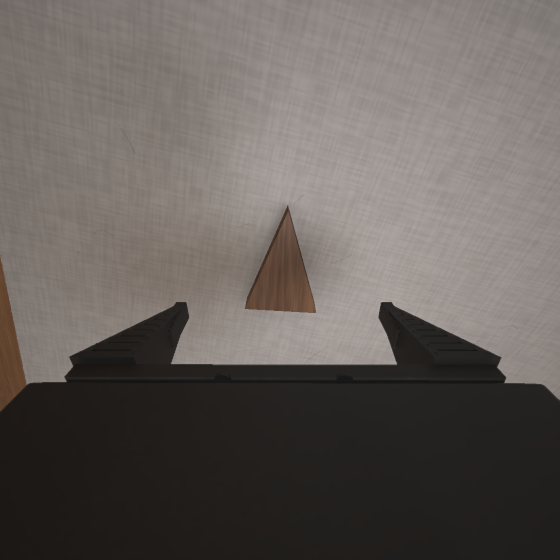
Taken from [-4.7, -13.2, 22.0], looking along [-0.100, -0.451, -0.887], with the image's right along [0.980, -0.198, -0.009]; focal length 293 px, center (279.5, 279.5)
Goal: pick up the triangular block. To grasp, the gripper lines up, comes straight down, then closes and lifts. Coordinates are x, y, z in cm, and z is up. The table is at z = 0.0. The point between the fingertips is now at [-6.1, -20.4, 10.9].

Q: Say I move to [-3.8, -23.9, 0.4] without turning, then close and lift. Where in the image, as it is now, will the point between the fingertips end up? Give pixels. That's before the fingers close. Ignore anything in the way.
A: [318, 269]

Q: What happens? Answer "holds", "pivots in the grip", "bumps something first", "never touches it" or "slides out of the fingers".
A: bumps something first

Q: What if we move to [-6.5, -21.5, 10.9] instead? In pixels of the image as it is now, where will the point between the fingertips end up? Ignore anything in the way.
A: [278, 331]

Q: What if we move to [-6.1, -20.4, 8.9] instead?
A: [283, 287]

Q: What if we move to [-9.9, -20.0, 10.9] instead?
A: [200, 315]

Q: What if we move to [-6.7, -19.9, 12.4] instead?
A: [265, 322]

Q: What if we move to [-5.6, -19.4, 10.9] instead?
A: [290, 289]

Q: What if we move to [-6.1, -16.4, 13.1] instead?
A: [260, 245]

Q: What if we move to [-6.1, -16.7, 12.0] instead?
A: [264, 243]

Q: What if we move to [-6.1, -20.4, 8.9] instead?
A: [283, 288]
